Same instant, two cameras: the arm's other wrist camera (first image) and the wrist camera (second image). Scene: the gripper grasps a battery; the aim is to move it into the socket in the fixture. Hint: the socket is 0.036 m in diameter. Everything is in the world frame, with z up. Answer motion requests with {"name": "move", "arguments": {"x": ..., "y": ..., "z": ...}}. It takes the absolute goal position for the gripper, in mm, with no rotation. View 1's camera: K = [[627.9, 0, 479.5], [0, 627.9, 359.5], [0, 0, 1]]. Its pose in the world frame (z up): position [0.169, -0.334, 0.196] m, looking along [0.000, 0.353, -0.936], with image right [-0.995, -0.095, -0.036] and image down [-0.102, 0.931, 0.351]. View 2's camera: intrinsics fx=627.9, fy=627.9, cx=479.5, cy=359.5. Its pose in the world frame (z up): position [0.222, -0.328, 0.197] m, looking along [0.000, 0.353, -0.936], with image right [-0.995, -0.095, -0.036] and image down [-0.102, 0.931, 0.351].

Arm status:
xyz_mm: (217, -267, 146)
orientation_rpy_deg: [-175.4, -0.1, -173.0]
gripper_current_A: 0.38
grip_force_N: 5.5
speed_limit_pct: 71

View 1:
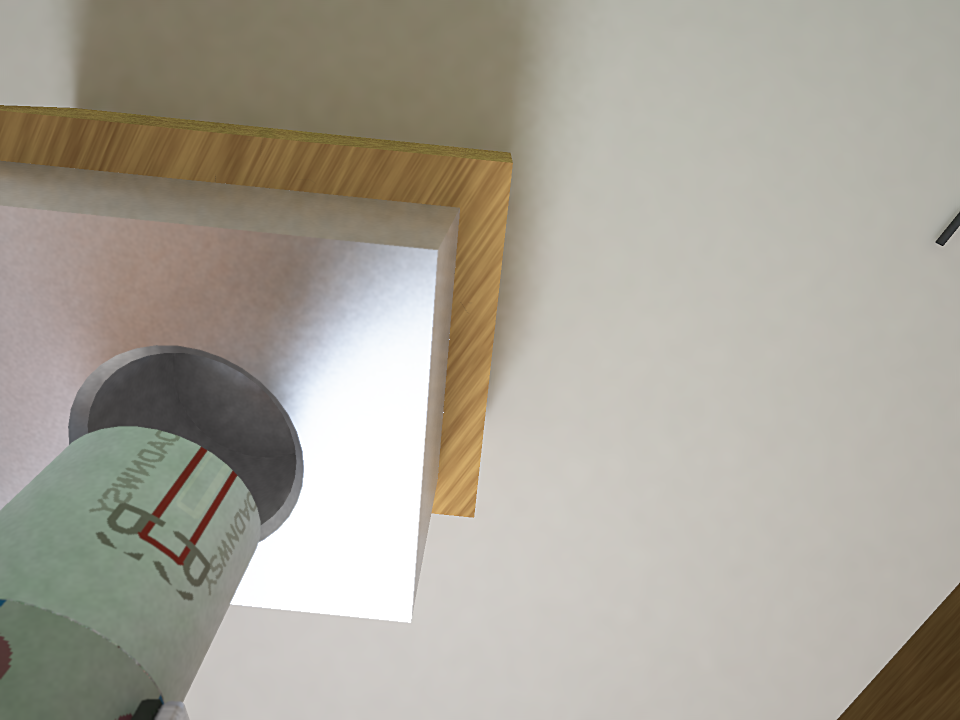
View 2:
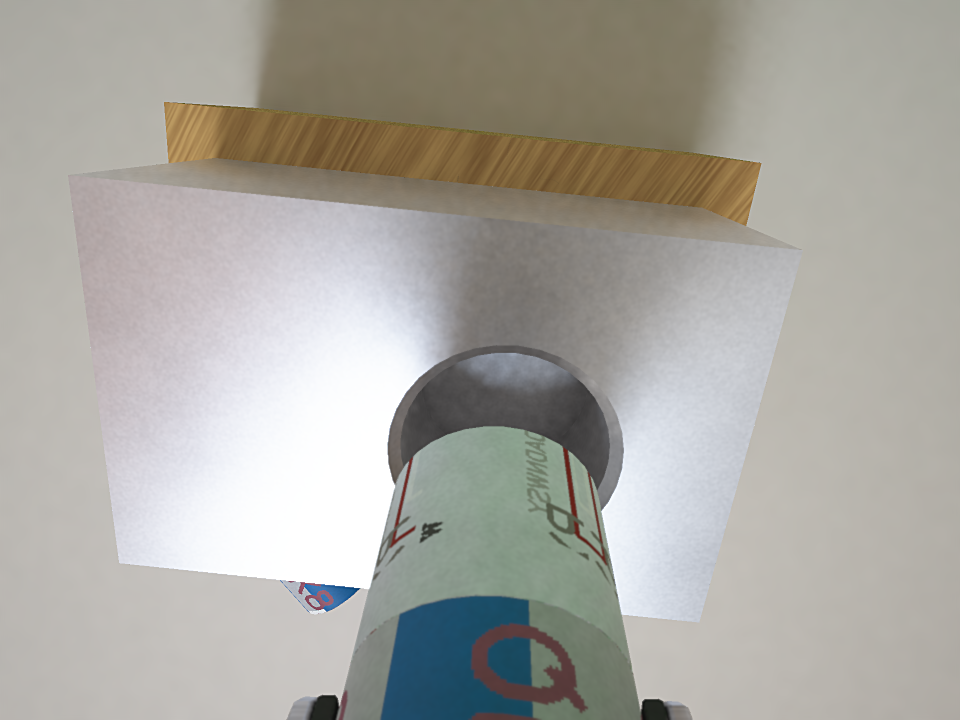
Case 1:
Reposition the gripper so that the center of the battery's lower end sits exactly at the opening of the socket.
{"name": "move", "arguments": {"x": 216, "y": -272, "z": 138}}
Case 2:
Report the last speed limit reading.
71%
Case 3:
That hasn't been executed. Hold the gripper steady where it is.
{"name": "move", "arguments": {"x": 217, "y": -267, "z": 146}}
